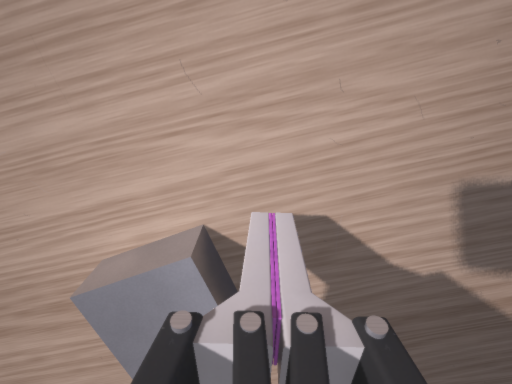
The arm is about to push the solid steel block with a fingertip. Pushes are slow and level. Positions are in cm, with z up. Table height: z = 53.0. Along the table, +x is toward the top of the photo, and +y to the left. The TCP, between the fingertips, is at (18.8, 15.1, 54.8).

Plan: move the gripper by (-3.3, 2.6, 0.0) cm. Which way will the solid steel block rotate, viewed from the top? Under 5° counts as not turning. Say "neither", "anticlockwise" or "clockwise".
clockwise

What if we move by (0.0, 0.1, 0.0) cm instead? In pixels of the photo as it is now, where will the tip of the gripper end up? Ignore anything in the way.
(267, 234)
